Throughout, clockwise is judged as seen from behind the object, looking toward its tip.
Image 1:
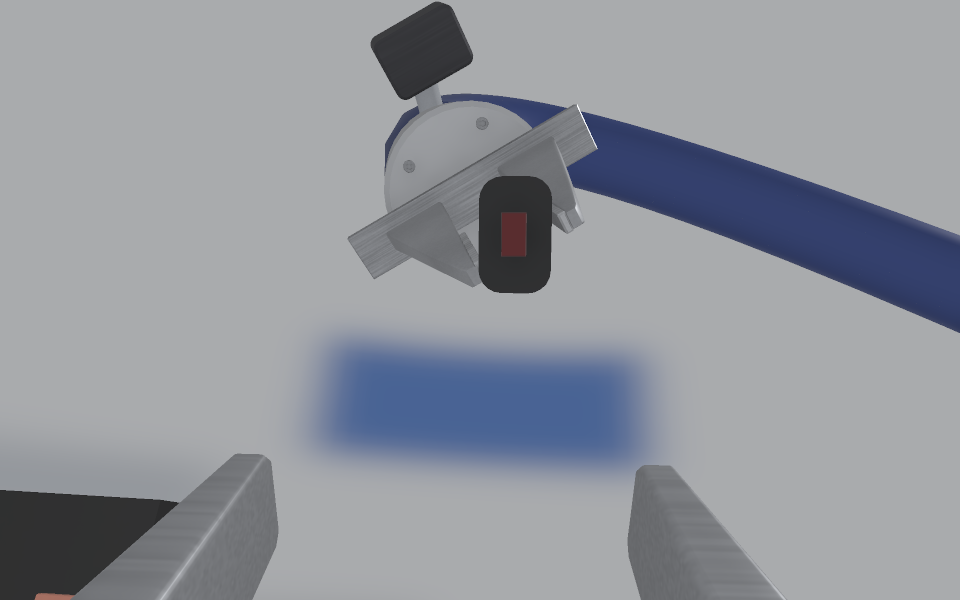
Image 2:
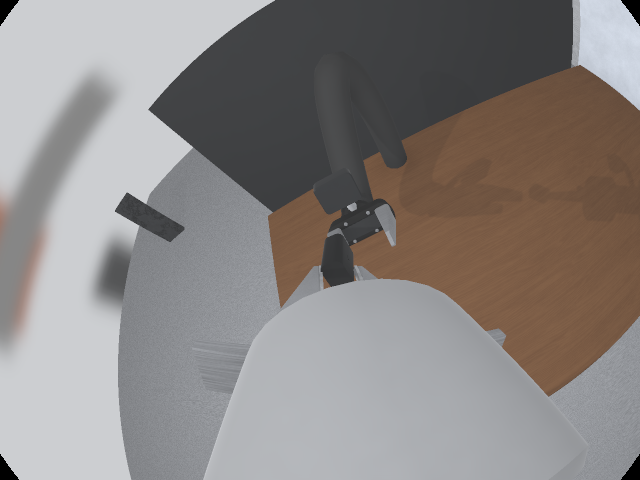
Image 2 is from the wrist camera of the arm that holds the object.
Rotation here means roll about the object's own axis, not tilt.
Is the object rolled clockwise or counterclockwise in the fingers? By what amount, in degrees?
31° counterclockwise
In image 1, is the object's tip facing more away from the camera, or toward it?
Toward
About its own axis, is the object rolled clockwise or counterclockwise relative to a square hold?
Counterclockwise
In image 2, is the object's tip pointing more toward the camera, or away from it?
Away
